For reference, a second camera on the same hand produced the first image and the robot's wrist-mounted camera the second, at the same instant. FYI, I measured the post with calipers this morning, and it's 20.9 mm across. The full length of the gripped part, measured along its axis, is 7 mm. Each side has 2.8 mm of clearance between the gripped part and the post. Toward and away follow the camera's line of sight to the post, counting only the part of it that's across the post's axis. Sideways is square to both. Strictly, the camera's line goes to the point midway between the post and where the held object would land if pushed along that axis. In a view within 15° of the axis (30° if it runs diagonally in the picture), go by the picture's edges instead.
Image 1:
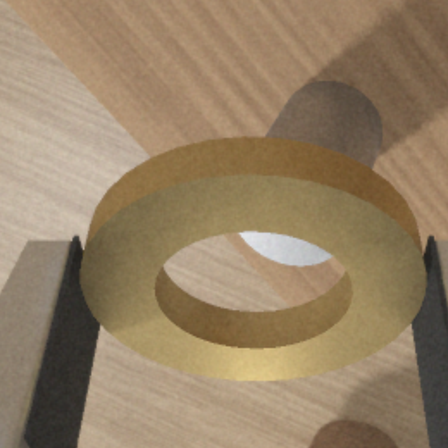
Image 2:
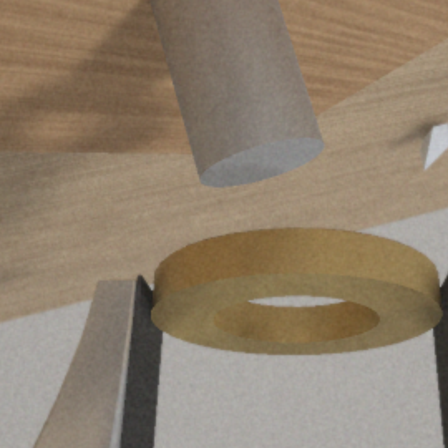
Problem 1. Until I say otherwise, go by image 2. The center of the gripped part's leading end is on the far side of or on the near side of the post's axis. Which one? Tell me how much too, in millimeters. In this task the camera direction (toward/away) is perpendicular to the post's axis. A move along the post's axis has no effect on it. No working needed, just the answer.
Far side, 5.3 mm
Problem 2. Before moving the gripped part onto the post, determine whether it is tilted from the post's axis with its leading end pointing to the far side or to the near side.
Far side
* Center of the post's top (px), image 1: (289, 214)
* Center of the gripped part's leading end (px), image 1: (254, 257)
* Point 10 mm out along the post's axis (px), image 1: (272, 249)
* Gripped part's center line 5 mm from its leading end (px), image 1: (254, 286)
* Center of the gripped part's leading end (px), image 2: (296, 282)
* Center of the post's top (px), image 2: (262, 164)
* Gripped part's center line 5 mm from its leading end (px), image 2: (296, 312)
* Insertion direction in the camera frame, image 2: [-0.29, -0.94, 0.20]
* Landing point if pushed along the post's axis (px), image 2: (263, 172)
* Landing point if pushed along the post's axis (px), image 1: (291, 188)
